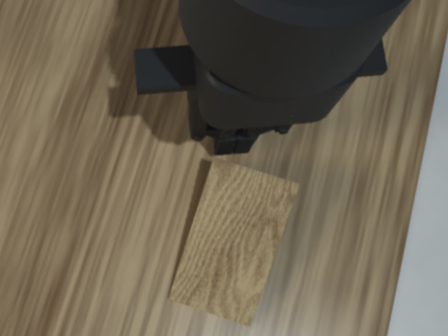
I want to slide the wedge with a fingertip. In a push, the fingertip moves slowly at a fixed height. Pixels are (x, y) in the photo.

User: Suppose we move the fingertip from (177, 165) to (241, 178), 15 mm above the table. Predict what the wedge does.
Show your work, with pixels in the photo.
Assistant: In the photo, it goes mostly right.
The center of mass is at (236, 226).
The push's line passes above the center of mass.
Pushing right, above the center of mass, turns it clockwise.
Answer: It slides, and turns clockwise by about 30° (seen from above).
